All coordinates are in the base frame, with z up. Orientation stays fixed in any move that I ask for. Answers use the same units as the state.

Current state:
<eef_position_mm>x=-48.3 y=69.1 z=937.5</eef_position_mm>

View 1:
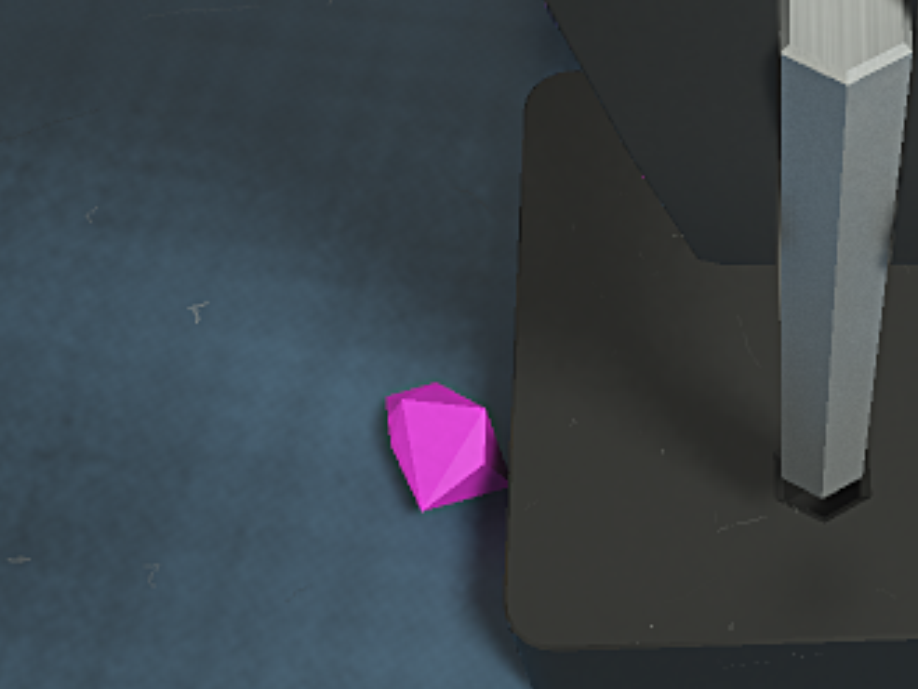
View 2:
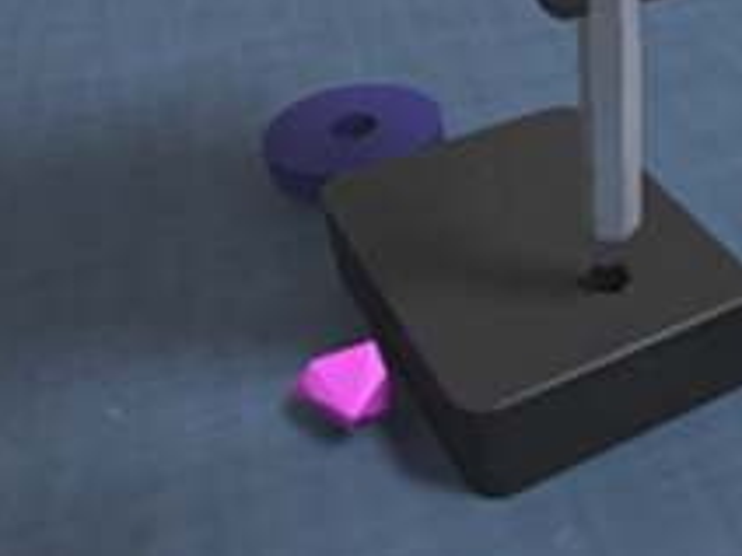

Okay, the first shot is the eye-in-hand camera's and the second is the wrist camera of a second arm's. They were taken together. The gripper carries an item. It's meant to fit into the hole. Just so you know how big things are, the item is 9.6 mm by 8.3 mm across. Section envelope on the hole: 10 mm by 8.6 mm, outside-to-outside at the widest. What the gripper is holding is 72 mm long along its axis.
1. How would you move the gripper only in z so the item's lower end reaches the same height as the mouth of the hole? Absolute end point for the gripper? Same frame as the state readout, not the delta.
x=-48.3 y=69.1 z=921.8
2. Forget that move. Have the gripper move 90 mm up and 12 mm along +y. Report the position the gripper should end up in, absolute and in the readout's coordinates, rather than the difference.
x=-48.3 y=81.1 z=1027.5
